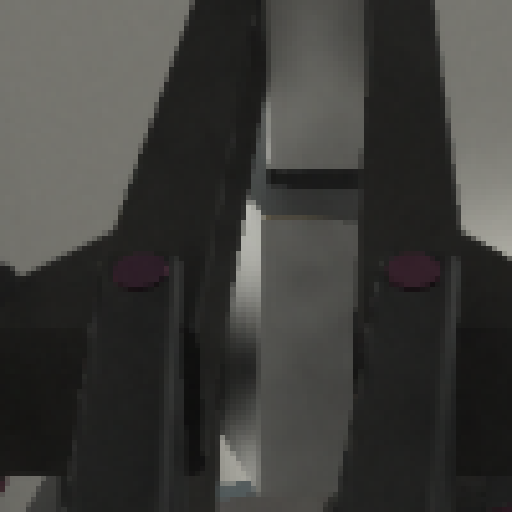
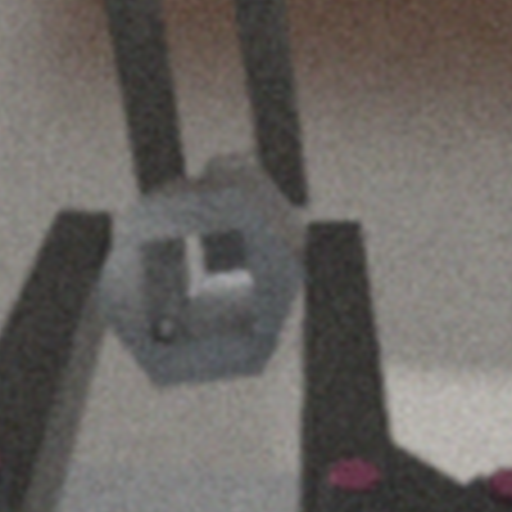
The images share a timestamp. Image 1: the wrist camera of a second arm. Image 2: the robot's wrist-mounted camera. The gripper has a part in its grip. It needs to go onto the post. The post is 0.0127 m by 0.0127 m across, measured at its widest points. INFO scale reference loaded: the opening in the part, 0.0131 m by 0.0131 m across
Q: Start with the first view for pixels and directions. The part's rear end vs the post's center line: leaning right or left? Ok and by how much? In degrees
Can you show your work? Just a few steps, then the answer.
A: Leading end at [320, 152]
30 mm back along its center line: [313, 323]
If it were straight, that would be at [324, 324]
The difference has a component of 10.5 px left
At about 7.42 px/mm, that's 10.5 / 7.42 = 1.4 mm
Its rear end leans asin(1.4 / 30) = 3° that way, so its leading end points right
Final answer: 3° left
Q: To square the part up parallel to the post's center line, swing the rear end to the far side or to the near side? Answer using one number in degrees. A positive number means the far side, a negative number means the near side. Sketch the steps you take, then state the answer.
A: Leading end at [320, 152]
30 mm back along its center line: [313, 323]
If it were straight, that would be at [324, 324]
The difference has a component of 1.6 px to the far side
At about 5.69 px/mm, that's 1.6 / 5.69 = 0.3 mm
Its rear end leans asin(0.3 / 30) = 1° that way, so its leading end points to the near side
Final answer: -1
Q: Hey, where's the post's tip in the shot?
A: [320, 146]
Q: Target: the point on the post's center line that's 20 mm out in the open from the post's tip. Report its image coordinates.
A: [322, 263]
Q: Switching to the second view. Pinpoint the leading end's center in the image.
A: [227, 245]
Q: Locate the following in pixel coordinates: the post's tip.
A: [228, 245]
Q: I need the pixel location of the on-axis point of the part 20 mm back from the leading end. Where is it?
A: [217, 260]
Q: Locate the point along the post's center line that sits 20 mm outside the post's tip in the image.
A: [224, 258]
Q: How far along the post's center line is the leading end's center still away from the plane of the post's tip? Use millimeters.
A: 0.9 mm
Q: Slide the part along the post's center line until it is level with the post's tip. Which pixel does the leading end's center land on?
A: [228, 245]
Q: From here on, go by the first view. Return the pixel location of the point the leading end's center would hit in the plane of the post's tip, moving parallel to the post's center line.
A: [320, 146]
